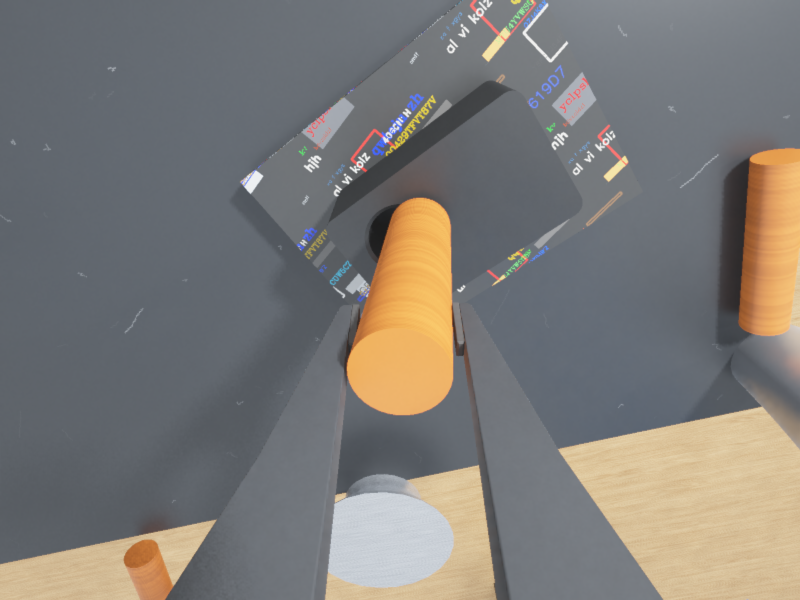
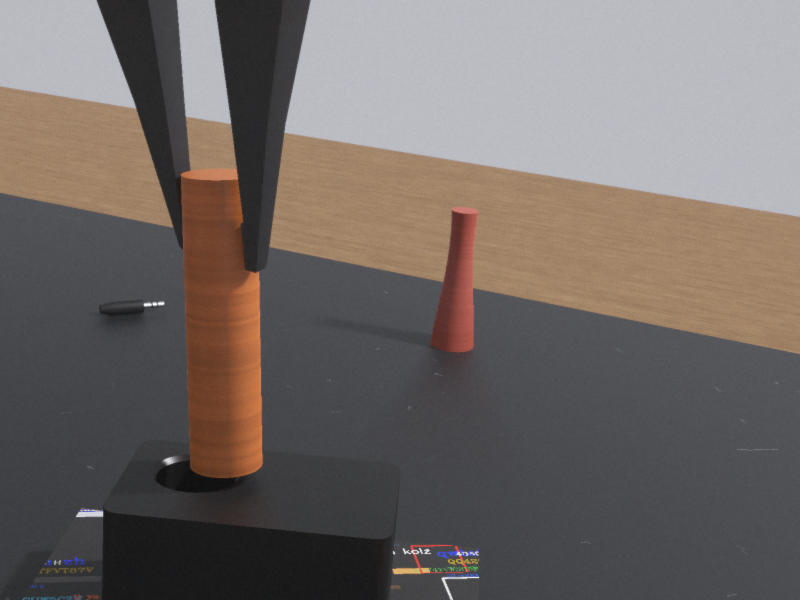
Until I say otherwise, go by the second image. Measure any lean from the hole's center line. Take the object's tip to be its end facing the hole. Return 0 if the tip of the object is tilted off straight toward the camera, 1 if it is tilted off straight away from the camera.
0

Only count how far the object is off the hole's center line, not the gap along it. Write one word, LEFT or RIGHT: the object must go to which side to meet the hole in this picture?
LEFT

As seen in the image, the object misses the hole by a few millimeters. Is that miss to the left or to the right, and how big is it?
To the right, 10 mm

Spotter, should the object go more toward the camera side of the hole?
No

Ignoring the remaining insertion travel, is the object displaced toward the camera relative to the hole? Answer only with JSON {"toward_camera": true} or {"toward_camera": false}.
{"toward_camera": true}

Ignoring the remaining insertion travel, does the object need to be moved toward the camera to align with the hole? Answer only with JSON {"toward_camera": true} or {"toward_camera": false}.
{"toward_camera": false}

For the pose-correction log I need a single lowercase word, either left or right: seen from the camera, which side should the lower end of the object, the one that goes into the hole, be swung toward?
left
